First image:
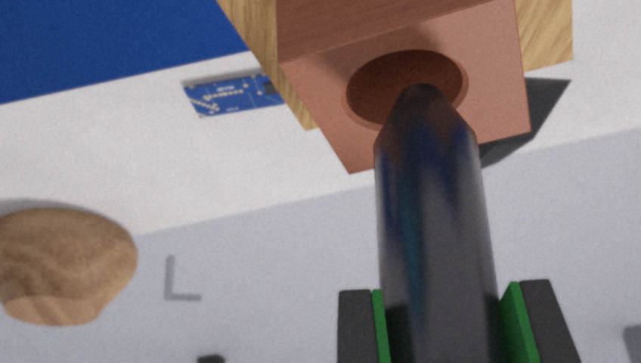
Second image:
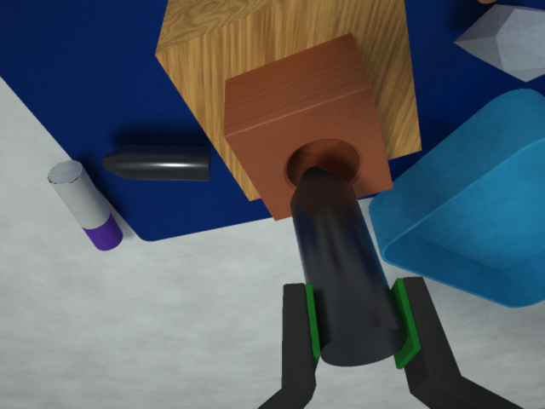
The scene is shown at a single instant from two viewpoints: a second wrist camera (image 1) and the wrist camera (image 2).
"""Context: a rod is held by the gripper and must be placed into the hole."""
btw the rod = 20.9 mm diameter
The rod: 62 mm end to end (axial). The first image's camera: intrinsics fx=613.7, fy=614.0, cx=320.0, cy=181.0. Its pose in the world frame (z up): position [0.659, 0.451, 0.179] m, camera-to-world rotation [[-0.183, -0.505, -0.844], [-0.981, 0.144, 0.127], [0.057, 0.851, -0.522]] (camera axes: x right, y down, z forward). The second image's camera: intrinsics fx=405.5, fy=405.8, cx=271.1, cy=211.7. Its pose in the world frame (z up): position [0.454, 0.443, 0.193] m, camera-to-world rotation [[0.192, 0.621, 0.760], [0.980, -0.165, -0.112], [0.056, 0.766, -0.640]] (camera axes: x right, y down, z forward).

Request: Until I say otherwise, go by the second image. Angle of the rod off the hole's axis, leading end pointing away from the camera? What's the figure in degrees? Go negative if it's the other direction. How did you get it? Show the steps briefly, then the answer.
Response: If it were straight, the rod would be seen about 46° from end-on
It's seen about 44° from end-on
Its back end leans 46 - 44 = 2° nearer to the camera, so its leading end points further from the camera
So: 2
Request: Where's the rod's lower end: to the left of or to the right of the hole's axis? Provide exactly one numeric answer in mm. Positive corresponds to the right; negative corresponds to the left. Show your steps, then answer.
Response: Leading end at (315, 175), hole at (323, 170)
Gap along the axis ≈ 1.4 mm
Pushed straight in, it lands at (314, 172)
Its miss has a component of 9.4 px to the left
Scale that way ≈ 2.95 px/mm
Offset = 9.4 / 2.95 = 3.2 mm
So: -3.2
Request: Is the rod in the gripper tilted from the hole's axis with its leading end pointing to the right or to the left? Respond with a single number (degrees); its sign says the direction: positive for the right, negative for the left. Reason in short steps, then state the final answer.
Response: Leading end at (315, 175)
50 mm back along its center line: (351, 305)
If it were straight, that would be at (338, 311)
The difference has a component of 13.7 px to the right
At about 3.89 px/mm, that's 13.7 / 3.89 = 3.5 mm
Its back end leans asin(3.5 / 50) = 4° that way, so its leading end points to the left
So: -4
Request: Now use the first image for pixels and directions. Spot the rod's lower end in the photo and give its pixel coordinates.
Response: (419, 95)
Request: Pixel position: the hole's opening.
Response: (404, 94)
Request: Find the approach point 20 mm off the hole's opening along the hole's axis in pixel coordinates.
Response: (417, 172)
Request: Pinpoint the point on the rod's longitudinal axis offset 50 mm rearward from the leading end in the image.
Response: (441, 329)
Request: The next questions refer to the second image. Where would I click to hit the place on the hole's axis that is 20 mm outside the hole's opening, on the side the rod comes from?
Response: (332, 215)
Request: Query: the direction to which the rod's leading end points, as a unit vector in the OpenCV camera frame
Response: [-0.12, -0.73, 0.68]
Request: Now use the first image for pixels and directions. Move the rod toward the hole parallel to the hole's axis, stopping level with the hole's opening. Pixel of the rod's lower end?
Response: (419, 90)
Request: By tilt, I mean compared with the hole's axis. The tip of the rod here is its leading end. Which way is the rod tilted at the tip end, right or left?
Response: Right
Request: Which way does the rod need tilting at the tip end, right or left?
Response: Left
